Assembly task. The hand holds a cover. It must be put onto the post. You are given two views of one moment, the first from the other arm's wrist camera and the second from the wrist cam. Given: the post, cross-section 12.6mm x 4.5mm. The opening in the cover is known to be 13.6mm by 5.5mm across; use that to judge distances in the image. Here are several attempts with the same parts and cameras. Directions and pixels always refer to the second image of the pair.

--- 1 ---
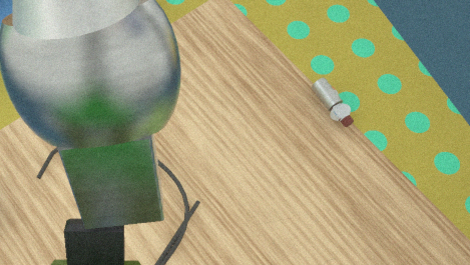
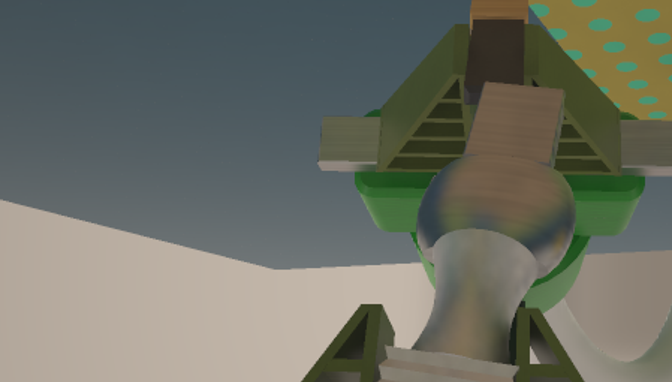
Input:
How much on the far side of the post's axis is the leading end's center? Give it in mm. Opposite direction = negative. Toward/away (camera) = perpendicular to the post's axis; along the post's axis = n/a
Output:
-0.7

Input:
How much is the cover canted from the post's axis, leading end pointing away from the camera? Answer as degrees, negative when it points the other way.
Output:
-14

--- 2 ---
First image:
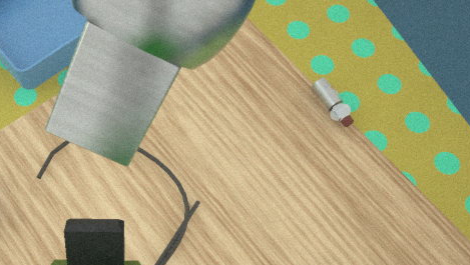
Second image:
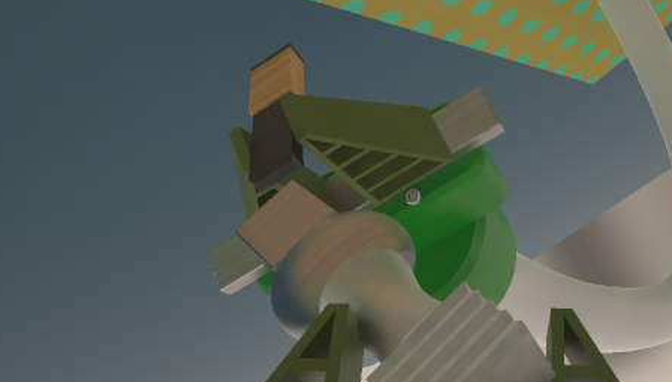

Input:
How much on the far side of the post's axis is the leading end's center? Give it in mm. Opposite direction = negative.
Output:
0.0

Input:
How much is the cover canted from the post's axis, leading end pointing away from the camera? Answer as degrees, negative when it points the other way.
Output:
+13

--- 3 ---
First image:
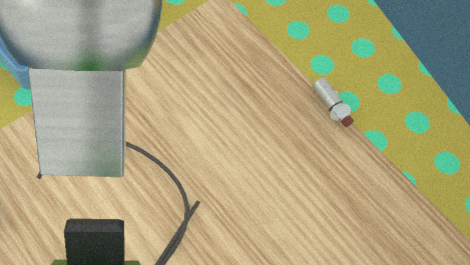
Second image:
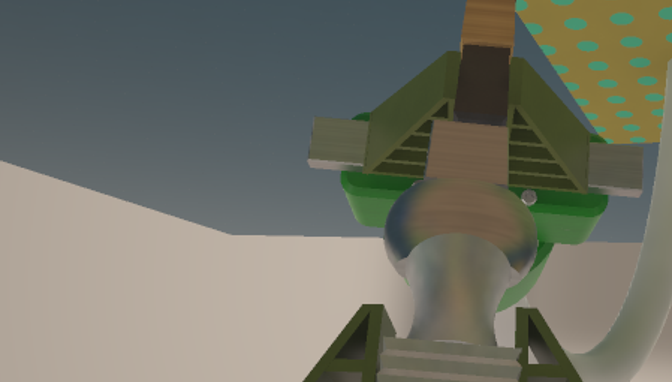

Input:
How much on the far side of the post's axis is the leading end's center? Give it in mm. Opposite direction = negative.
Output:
-2.9

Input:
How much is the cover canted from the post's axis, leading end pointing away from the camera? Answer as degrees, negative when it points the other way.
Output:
-1

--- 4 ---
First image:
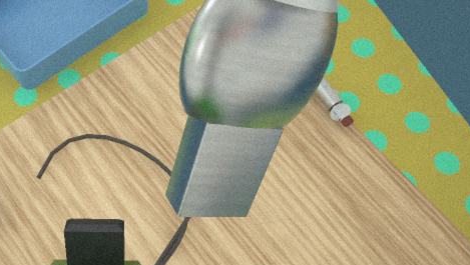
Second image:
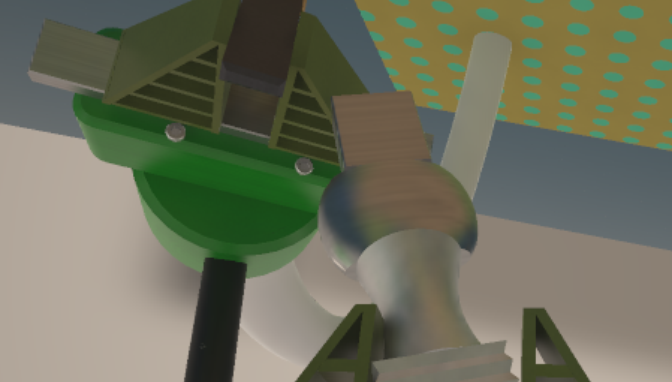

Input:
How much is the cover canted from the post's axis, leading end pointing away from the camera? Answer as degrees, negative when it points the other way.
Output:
-3

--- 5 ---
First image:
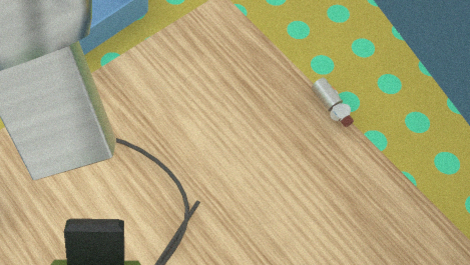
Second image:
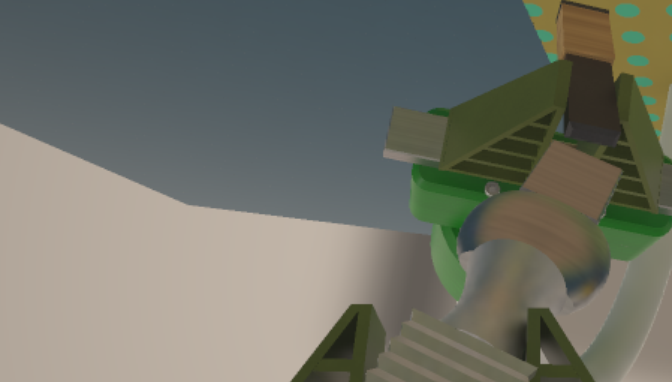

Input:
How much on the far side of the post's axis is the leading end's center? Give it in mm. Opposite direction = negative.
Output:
-0.9

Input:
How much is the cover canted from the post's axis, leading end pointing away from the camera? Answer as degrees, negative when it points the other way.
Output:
+7

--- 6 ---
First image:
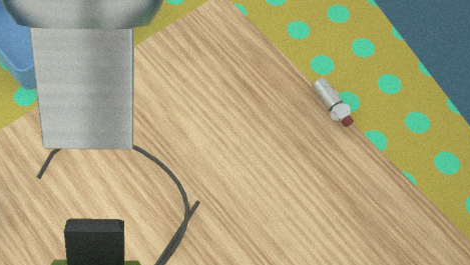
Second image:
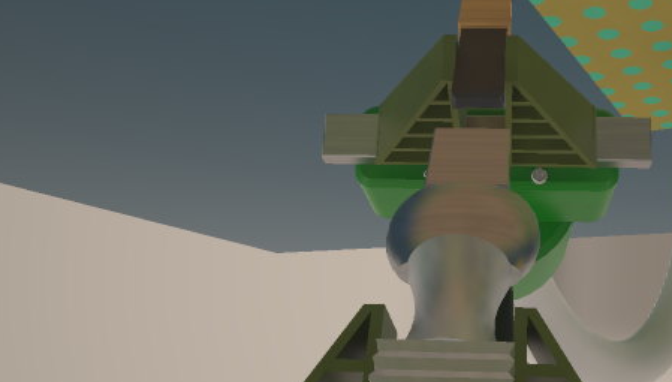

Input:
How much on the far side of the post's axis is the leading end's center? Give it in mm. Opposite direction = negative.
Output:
0.0

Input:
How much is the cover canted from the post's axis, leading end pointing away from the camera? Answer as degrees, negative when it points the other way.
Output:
0
